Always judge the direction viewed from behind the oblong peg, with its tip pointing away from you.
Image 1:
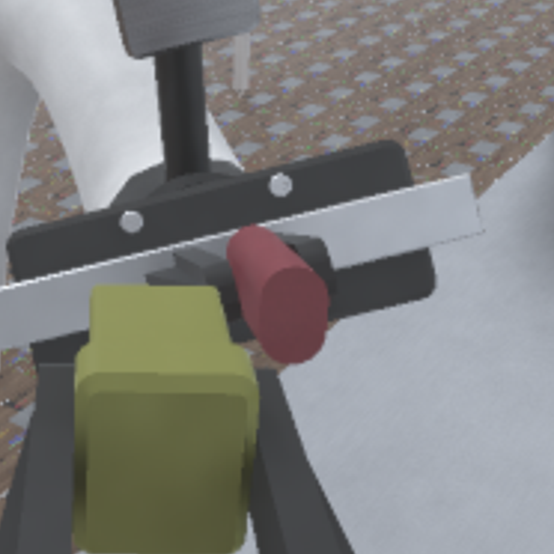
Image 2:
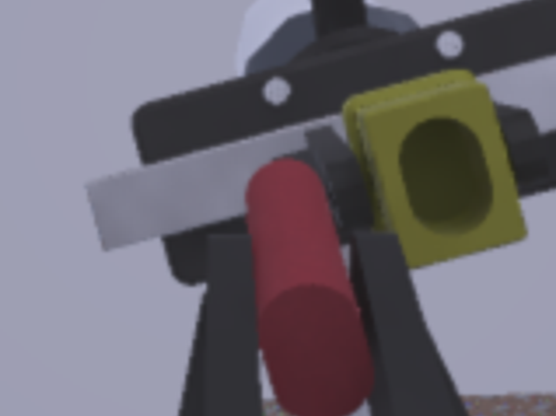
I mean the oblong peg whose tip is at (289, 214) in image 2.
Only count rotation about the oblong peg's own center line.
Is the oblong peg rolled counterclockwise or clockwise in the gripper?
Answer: Counterclockwise
